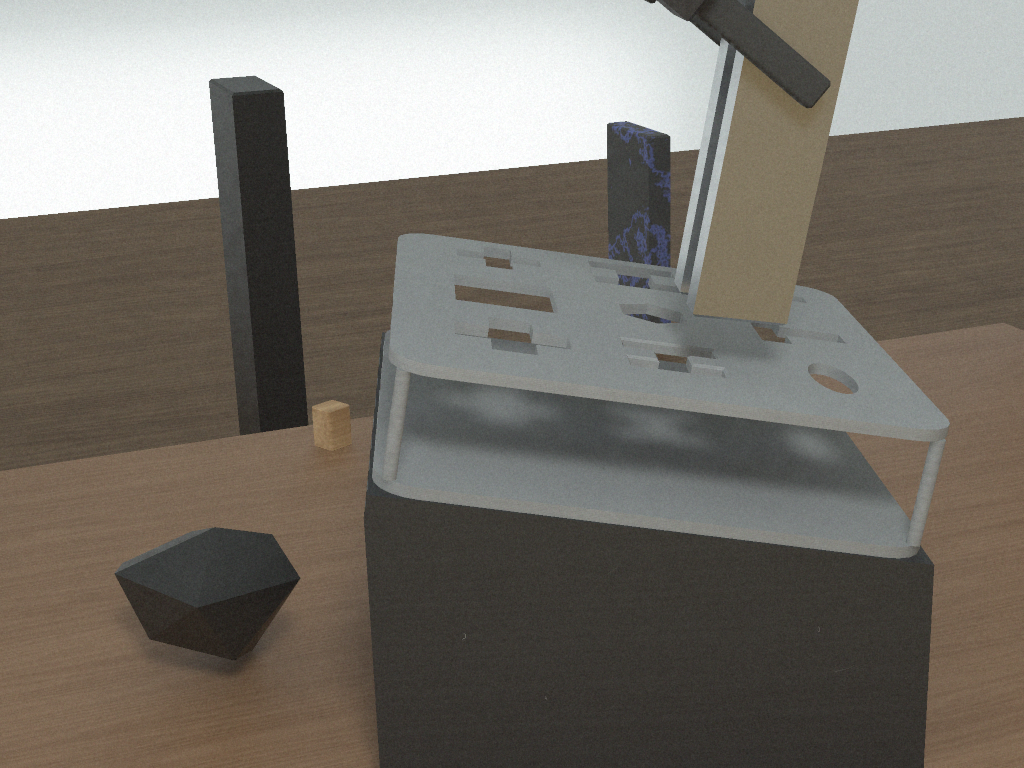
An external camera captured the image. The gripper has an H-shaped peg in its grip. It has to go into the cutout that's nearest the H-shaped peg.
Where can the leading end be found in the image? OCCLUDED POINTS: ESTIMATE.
[728, 305]
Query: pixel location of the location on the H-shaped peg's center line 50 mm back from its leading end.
[756, 169]
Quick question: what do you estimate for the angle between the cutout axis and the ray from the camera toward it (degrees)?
75 degrees
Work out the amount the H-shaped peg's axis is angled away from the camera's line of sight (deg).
72 degrees
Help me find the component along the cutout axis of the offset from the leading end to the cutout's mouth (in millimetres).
21.4 mm
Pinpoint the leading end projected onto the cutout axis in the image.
[684, 299]
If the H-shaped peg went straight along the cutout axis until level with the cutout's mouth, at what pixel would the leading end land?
[717, 362]
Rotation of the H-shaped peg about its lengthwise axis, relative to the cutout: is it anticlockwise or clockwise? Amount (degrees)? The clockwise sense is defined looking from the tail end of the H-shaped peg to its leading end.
anticlockwise, 4 degrees
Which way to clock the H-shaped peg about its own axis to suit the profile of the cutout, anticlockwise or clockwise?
clockwise
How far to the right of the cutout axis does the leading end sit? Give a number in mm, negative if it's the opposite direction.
15.5
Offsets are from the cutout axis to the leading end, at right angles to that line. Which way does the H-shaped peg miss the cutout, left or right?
right
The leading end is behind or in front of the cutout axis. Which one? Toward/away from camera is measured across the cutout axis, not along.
behind
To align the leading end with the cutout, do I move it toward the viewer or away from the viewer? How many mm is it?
toward, 3.7 mm
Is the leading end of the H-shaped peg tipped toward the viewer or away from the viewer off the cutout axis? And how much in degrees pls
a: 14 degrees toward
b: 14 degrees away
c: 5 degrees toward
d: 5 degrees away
d
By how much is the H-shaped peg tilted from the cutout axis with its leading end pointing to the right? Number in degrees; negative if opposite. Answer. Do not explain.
0
